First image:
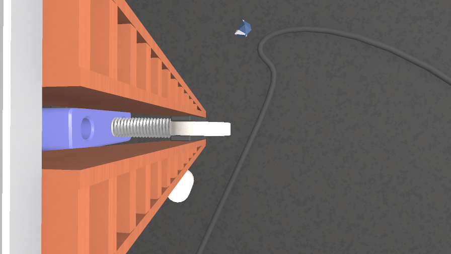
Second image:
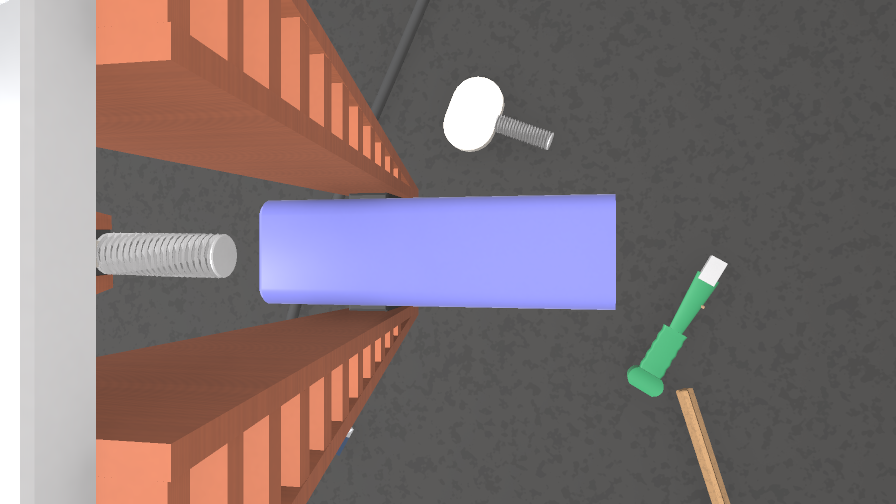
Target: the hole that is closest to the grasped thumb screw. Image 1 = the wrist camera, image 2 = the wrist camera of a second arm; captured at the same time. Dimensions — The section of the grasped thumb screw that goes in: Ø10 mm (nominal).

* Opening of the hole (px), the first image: (87,128)
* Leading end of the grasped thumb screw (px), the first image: (114,127)
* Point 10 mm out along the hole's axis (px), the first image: (106,128)
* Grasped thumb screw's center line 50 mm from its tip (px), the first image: (214,128)
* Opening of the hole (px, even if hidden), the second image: (291,252)
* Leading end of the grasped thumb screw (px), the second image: (225,256)
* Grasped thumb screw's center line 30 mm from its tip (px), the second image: (110,253)
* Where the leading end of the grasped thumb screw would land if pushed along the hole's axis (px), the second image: (288,256)
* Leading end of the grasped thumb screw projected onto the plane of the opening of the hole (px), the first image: (86,127)
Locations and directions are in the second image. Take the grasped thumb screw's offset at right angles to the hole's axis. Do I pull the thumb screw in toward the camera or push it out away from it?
Push it out away from the camera, 1.5 mm.
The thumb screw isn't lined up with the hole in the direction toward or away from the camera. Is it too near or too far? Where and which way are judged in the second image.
Too near
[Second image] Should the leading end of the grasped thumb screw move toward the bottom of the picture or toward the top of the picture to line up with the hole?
Up
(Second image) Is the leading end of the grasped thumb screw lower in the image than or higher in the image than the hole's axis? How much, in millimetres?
Lower, 0.9 mm
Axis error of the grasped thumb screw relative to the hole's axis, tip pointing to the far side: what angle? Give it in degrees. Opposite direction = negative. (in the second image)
-1.6
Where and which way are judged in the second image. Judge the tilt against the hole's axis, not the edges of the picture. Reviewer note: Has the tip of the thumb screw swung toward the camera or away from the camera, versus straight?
The tip has swung 1.6° toward the camera.
